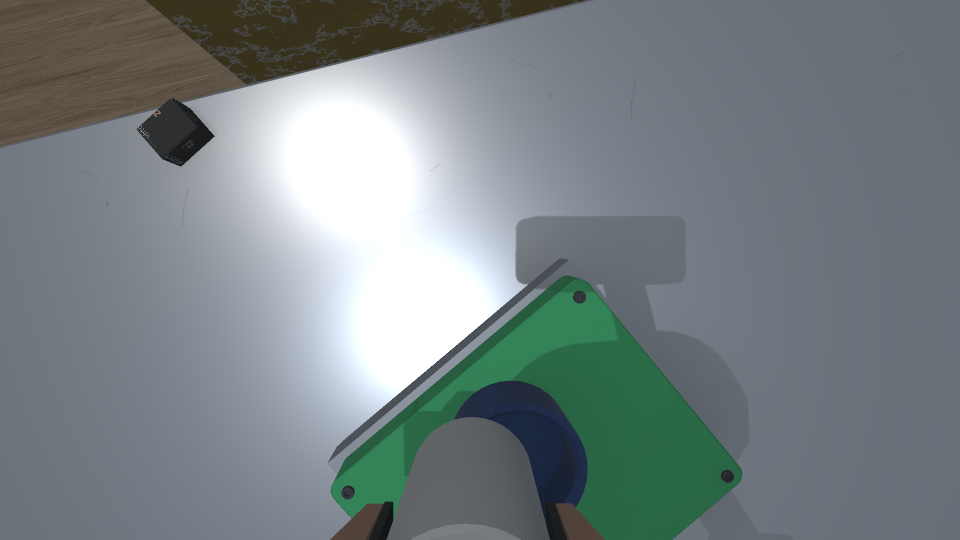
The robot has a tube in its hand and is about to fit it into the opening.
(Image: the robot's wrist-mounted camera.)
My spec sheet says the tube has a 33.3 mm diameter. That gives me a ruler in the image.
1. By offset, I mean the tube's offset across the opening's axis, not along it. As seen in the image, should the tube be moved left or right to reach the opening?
Right
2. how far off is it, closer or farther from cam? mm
closer, 3.1 mm
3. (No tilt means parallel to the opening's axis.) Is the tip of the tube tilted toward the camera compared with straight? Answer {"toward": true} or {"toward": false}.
{"toward": false}
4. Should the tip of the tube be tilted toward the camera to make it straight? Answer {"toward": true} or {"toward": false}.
{"toward": true}
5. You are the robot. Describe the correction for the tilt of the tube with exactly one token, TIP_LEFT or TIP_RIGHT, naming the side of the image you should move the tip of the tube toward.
TIP_LEFT
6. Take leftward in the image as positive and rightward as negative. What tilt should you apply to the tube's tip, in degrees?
2°
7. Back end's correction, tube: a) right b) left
a
